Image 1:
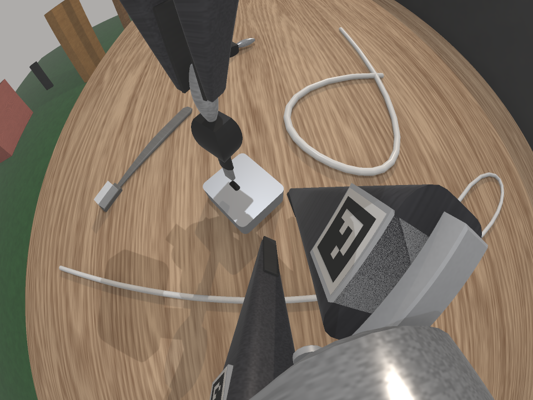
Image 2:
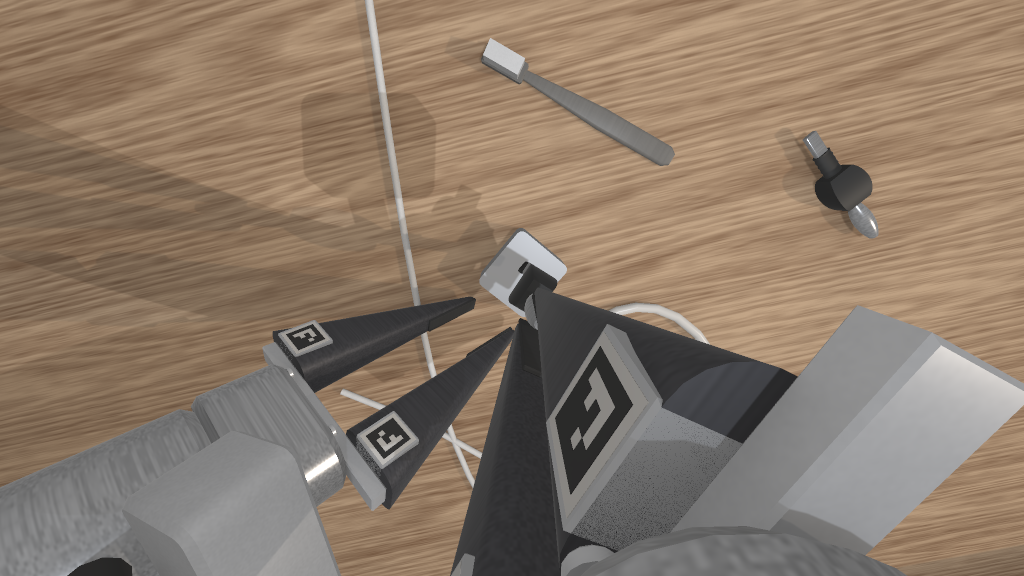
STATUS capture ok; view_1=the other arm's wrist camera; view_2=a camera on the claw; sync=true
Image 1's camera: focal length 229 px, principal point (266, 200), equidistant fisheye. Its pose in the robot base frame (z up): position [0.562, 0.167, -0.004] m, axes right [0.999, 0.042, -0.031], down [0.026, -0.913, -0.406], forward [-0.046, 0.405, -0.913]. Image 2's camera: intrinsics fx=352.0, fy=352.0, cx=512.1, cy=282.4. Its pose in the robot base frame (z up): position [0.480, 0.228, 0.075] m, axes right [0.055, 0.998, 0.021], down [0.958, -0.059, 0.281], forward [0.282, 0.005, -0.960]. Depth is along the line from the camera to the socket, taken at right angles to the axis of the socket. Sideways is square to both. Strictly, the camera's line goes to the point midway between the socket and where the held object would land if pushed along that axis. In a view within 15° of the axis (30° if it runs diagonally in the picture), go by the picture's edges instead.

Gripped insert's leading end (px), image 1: (230, 176)
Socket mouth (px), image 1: (234, 185)
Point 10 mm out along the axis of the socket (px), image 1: (232, 178)
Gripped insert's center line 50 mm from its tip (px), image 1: (213, 124)
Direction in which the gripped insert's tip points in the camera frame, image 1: [0.02, 0.40, 0.92]
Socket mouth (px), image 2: (524, 267)
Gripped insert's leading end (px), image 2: (527, 268)
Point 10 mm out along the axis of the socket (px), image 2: (525, 271)
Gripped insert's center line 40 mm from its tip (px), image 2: (532, 288)
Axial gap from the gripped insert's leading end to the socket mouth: 0.0093 m
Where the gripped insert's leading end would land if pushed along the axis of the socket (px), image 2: (526, 264)
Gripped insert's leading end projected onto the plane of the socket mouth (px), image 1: (232, 183)
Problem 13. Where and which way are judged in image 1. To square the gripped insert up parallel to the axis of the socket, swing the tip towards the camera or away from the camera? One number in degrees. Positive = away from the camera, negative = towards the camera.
0
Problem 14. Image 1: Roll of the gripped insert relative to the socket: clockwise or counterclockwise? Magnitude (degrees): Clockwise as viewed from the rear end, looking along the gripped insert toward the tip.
Counterclockwise, 7°
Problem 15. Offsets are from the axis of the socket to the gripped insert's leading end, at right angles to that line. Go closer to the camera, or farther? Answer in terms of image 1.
Closer.
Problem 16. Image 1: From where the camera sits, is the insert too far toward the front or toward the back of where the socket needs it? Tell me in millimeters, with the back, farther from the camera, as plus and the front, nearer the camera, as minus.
+2.2 mm
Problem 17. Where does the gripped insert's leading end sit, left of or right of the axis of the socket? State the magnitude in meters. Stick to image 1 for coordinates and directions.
Left, 0.0009 m
